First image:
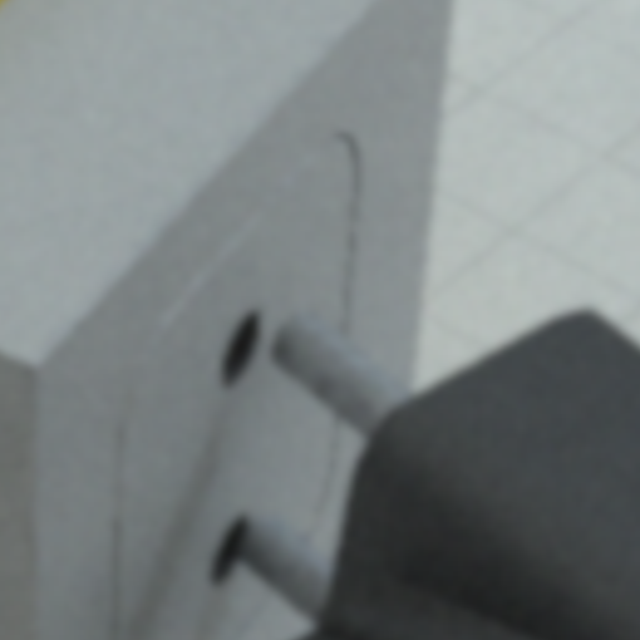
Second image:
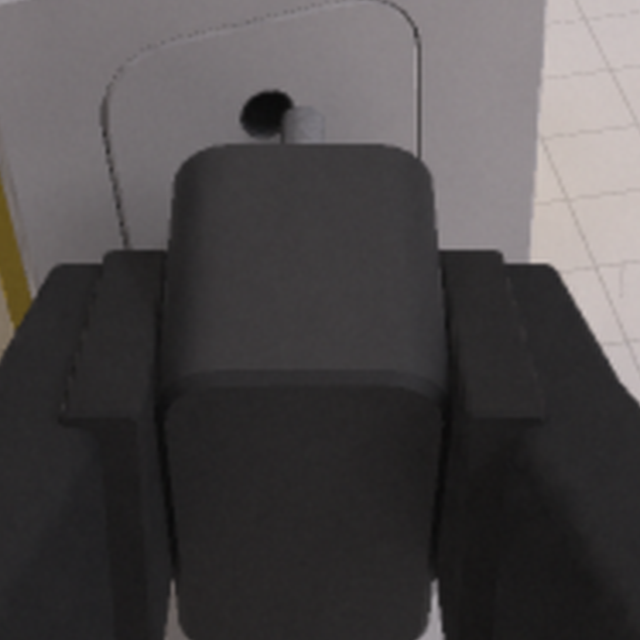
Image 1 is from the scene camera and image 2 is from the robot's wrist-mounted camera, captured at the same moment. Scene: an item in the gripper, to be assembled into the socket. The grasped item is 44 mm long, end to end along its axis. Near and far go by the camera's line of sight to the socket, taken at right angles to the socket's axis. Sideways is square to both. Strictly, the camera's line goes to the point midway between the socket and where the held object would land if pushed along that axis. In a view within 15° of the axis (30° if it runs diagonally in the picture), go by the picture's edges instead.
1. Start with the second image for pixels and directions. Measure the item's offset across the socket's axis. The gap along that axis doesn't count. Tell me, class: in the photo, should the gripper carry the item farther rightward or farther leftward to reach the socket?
It should carry it farther leftward.
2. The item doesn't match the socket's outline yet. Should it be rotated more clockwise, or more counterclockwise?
It should be rotated more counterclockwise.
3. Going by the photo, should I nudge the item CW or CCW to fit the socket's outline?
Nudge it 2.8° CCW.
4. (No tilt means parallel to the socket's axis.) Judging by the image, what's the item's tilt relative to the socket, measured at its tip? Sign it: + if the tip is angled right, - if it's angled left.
18.5°
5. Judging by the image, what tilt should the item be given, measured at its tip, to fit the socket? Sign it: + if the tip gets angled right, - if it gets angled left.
-18.5°
